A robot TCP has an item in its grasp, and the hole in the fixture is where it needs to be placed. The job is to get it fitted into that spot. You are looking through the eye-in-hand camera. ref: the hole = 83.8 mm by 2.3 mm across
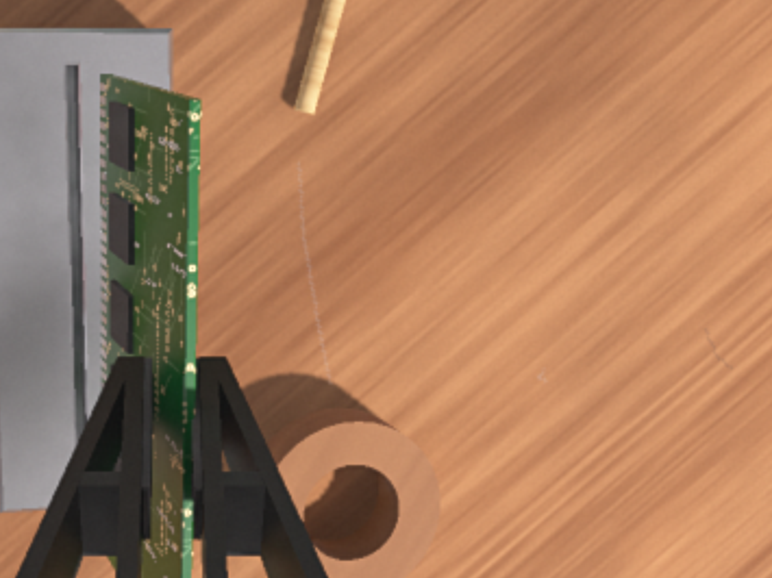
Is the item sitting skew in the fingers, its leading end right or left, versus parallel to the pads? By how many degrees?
Left, 17°
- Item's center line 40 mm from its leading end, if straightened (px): x=144, y=372
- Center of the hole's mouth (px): x=77, y=280
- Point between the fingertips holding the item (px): x=171, y=382

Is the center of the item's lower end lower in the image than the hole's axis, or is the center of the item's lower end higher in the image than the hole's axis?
Lower

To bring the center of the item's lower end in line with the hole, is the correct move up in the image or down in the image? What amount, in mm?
Up, 2 mm
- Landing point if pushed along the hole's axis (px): x=78, y=291

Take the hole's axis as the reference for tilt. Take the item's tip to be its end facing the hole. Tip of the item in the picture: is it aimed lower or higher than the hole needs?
higher

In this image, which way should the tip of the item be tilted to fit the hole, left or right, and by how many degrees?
Right, 6 degrees

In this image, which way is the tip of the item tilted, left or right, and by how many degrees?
Left, 6 degrees
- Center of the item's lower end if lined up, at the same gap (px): x=104, y=312
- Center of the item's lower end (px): x=105, y=324
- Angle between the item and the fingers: 28°
